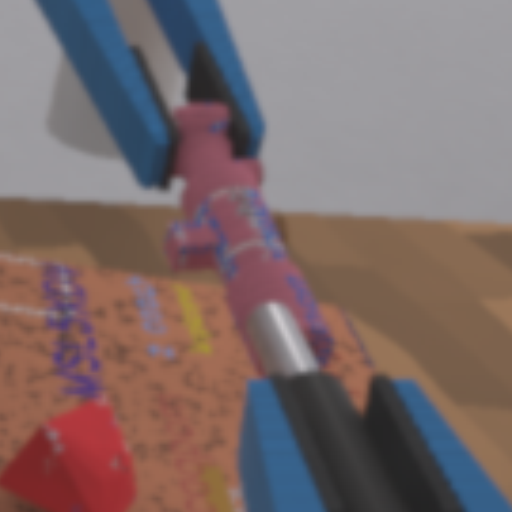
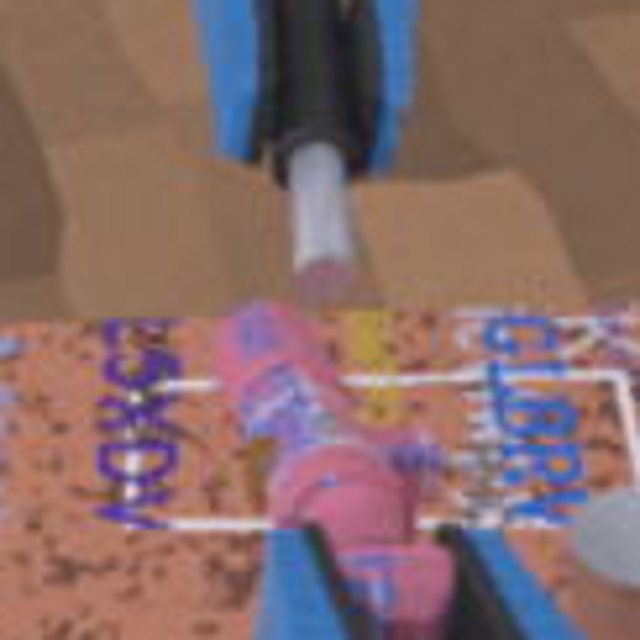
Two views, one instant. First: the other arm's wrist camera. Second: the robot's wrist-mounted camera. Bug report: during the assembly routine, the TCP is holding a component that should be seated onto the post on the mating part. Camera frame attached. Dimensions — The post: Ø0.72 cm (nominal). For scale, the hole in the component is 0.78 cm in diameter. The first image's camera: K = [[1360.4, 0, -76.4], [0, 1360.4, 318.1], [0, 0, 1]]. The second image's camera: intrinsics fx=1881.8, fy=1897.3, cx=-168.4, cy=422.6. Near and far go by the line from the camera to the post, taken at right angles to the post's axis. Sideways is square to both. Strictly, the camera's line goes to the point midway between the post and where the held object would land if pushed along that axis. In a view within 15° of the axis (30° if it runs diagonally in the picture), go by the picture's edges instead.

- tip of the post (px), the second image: [326, 278]
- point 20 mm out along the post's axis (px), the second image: [336, 390]

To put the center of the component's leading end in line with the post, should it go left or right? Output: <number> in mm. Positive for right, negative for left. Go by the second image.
8.0

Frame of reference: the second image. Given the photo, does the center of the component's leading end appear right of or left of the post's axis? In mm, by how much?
left, 8.0 mm
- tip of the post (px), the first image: [269, 322]
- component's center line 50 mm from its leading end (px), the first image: [205, 166]

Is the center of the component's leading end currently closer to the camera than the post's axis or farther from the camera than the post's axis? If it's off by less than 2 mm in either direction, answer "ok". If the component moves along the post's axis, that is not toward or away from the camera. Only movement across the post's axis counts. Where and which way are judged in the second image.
farther

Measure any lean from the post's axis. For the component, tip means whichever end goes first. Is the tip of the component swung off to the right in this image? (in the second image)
No.
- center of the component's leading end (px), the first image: [295, 357]

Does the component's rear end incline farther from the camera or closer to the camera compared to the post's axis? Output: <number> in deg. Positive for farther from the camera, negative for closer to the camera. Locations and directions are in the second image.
-13
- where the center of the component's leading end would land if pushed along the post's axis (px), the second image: [262, 328]
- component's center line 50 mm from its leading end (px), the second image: [366, 574]
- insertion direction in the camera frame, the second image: [0.13, -0.69, 0.71]
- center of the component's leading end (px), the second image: [263, 349]
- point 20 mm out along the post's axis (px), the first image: [241, 264]
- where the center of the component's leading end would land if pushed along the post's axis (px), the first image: [301, 369]

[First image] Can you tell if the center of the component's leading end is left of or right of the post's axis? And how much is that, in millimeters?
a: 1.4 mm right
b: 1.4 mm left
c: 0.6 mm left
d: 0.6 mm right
a
